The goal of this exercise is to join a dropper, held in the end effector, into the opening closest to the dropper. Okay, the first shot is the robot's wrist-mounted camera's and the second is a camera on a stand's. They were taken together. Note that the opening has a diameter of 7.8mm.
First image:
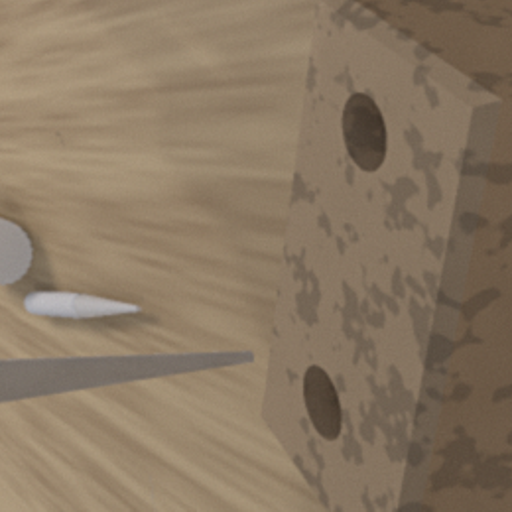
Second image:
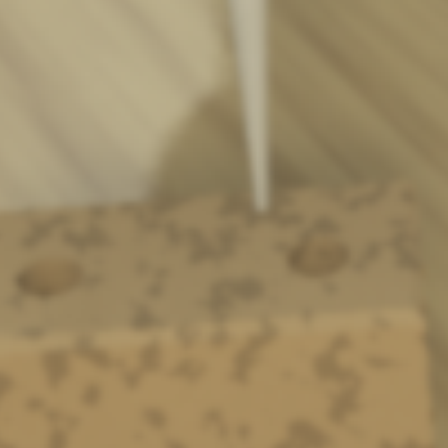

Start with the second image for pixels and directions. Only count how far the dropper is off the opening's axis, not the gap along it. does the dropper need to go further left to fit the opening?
no
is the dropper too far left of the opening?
yes
